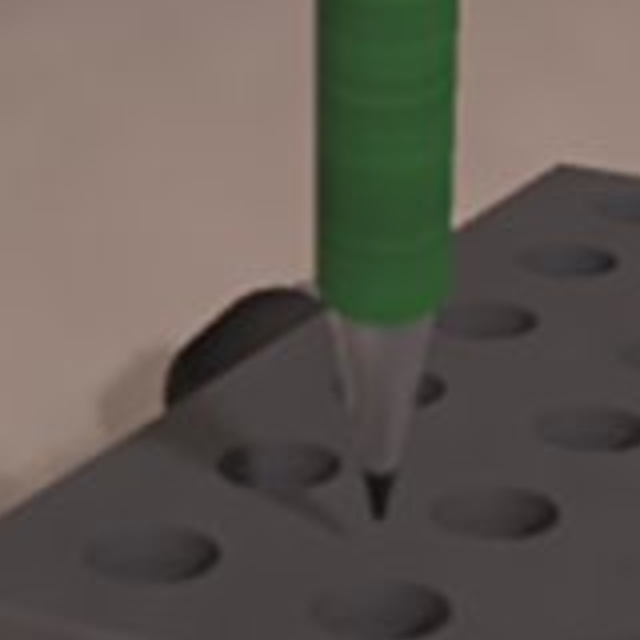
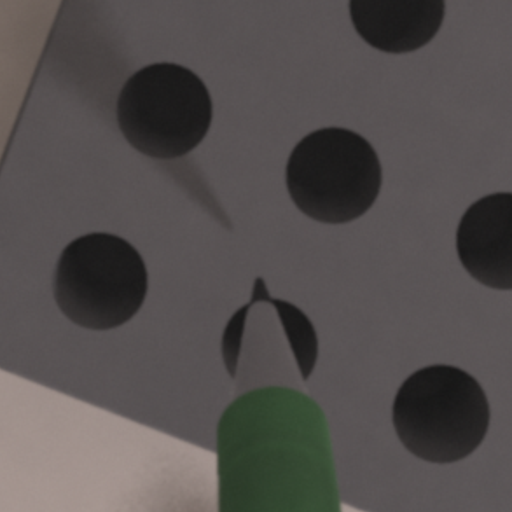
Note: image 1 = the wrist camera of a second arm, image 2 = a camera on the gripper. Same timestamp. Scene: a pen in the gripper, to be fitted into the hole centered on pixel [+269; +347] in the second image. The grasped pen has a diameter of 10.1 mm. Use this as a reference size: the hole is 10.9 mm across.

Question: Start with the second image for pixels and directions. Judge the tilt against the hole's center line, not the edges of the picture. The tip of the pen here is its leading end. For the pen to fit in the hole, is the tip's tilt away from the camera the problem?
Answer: No

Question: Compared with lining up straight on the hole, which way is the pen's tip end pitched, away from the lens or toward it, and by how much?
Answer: Toward the lens, 20°

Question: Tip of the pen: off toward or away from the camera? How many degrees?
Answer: Toward, 20°

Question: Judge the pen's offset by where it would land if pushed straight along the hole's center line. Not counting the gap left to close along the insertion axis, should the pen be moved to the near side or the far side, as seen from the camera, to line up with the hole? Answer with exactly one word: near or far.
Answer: far

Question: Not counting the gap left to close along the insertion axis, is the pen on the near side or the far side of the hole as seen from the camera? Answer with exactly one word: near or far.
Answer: near

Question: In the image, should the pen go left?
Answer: No

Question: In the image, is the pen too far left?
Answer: Yes

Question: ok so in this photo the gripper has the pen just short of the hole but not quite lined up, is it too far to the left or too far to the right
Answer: too far to the left
